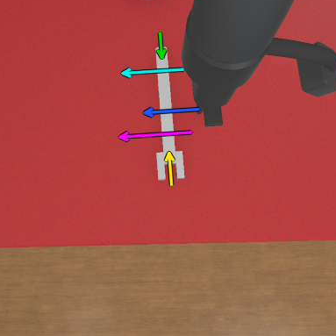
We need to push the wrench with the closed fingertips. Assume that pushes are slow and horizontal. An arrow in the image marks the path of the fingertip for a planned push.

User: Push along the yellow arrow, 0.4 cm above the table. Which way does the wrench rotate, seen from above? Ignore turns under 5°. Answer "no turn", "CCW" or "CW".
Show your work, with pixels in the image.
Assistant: The push goes from [171, 184] to [169, 153].
In the image, it goes mostly up.
The center of mass is at [166, 117].
The push's line passes through the center of mass.
Pushing up, through the center of mass, slides it with almost no turn.
Answer: no turn
